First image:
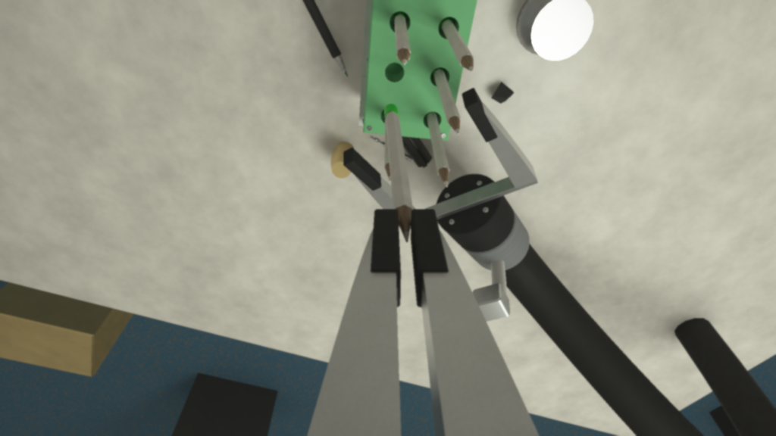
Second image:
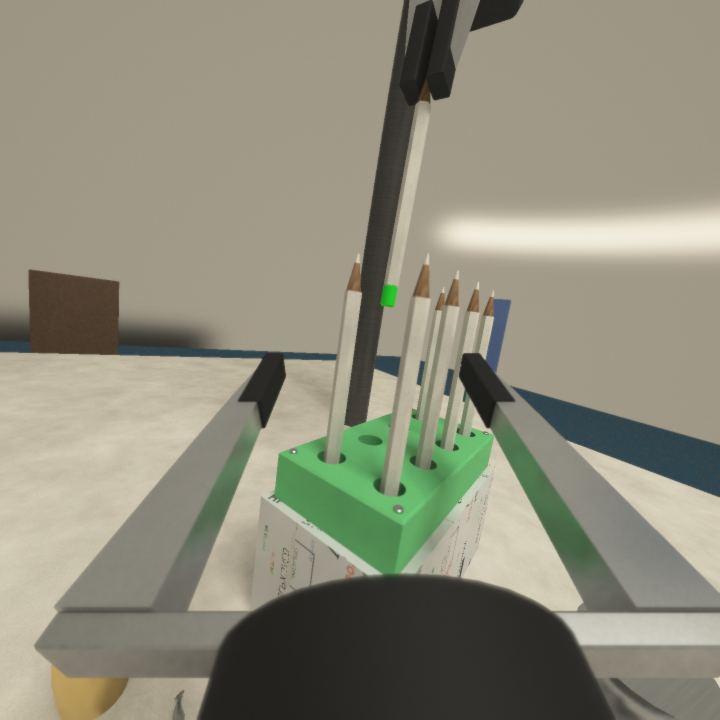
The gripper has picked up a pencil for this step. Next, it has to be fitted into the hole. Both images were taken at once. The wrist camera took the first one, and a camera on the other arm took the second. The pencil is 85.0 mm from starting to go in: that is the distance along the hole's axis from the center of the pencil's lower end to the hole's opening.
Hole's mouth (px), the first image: (394, 72)
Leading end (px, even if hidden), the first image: (390, 109)
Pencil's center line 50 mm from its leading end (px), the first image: (395, 146)
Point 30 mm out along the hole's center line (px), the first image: (395, 84)
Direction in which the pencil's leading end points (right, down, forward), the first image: [-0.04, -0.61, 0.79]
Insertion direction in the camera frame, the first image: [0.00, -0.60, 0.80]
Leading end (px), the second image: (387, 306)
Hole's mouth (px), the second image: (370, 439)
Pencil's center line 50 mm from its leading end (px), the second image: (402, 220)
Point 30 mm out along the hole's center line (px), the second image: (377, 394)
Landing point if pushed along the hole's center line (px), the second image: (367, 437)
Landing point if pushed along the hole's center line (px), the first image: (390, 69)
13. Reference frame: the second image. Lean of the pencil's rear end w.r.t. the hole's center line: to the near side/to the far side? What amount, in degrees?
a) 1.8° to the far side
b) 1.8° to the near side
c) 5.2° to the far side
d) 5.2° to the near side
b
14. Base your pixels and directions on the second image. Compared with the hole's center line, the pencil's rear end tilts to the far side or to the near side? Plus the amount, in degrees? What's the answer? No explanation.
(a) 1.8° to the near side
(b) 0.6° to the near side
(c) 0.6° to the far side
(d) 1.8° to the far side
a
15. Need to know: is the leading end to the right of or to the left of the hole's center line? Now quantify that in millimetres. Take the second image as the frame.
Left, 2.0 mm
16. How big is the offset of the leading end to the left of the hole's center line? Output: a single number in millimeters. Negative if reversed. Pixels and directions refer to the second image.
2.0
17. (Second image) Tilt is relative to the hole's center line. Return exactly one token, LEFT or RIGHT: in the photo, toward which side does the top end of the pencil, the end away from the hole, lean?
RIGHT
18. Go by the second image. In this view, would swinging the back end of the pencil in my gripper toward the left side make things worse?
No
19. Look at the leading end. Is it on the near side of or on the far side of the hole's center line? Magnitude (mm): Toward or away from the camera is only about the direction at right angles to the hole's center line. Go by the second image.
Far side, 3.7 mm
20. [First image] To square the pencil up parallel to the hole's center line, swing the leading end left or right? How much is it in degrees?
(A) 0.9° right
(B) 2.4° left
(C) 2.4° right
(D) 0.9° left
C
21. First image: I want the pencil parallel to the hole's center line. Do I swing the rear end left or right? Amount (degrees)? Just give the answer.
Left, 2.4°
